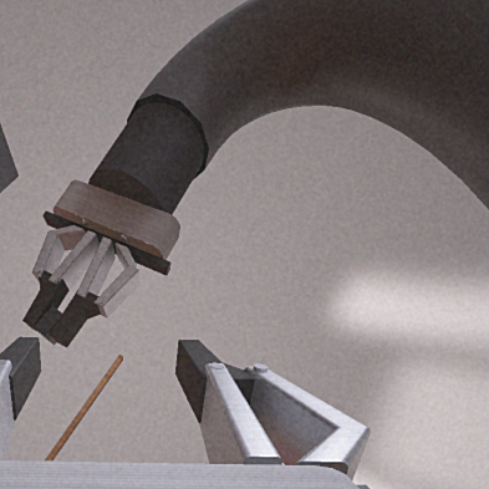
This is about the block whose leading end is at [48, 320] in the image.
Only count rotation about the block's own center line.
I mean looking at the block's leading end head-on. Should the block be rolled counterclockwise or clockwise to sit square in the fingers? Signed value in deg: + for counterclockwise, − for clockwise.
8.8
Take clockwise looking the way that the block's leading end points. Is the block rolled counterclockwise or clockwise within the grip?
counterclockwise
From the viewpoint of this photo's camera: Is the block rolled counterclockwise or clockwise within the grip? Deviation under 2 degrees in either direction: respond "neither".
clockwise
